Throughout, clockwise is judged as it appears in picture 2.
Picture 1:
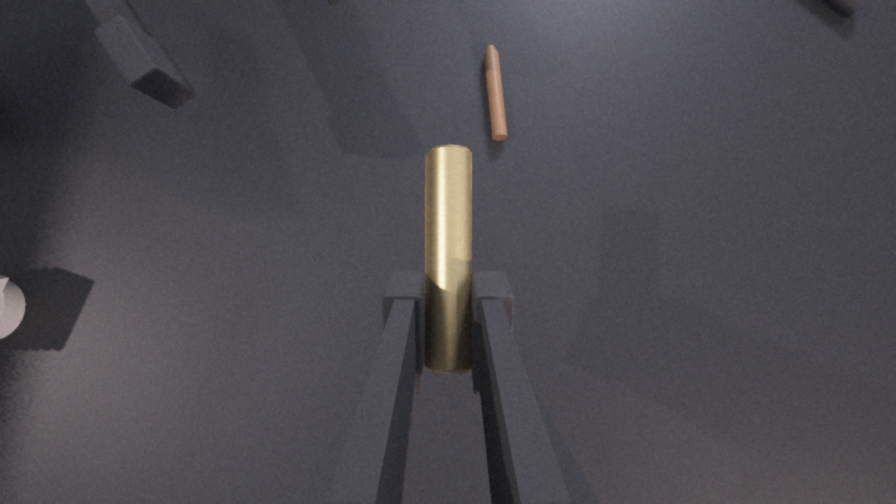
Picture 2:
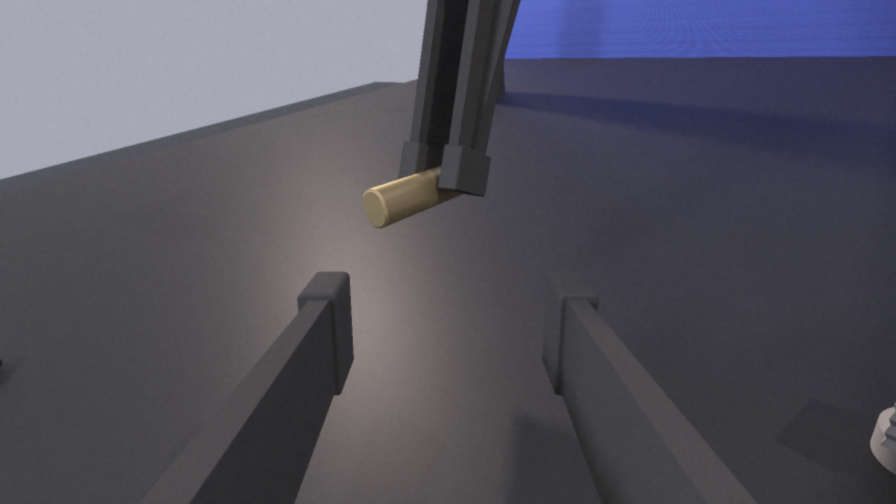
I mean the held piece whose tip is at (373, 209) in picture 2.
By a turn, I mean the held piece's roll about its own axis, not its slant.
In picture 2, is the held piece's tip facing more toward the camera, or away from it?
Toward
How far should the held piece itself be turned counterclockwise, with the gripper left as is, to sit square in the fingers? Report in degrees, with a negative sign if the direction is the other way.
-17
